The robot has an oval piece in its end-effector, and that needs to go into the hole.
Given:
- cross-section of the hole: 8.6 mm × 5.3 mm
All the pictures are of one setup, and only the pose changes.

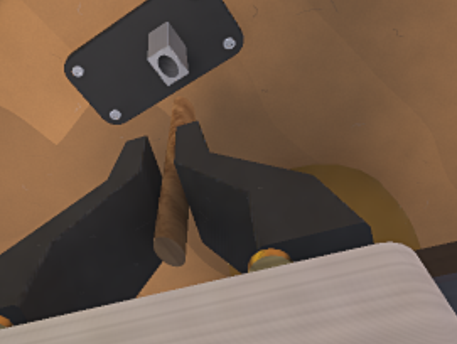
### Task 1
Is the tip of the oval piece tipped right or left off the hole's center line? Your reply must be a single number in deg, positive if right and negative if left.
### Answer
5
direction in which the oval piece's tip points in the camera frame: [0.11, -0.57, 0.82]

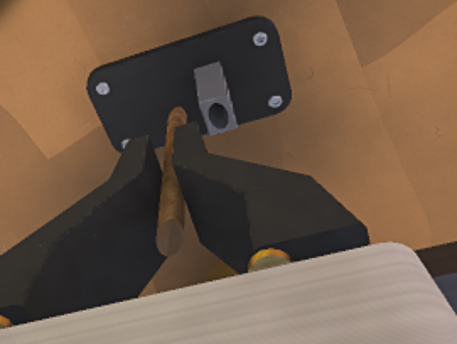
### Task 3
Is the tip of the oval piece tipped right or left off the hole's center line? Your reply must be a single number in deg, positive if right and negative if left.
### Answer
2
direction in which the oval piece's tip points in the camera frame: [0.07, -0.46, 0.89]

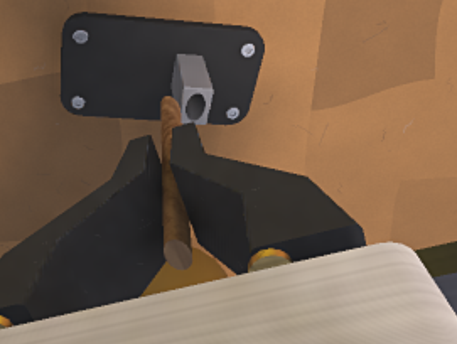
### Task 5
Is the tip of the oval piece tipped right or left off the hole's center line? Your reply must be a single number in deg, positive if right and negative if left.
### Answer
4
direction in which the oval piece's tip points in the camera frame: [0.01, -0.58, 0.81]

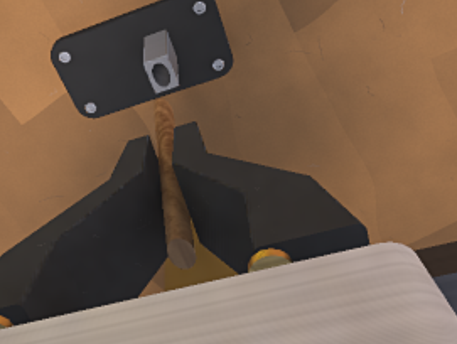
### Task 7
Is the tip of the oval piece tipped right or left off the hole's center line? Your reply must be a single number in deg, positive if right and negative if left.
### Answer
-3
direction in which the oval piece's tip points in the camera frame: [-0.04, -0.56, 0.83]

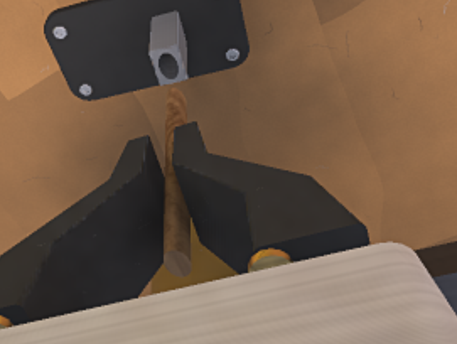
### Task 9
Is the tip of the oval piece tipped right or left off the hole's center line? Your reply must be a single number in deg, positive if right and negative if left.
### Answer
0
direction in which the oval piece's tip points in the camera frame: [0.04, -0.65, 0.76]

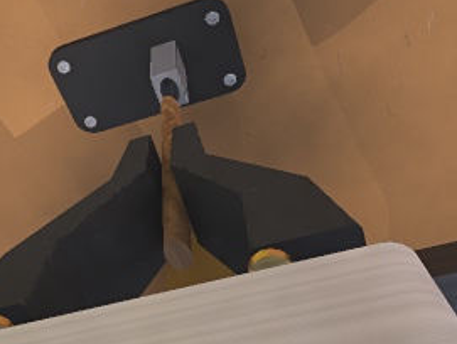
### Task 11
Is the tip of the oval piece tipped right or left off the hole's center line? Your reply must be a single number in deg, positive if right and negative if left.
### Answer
0
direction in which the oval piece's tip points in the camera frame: [0.01, -0.58, 0.81]
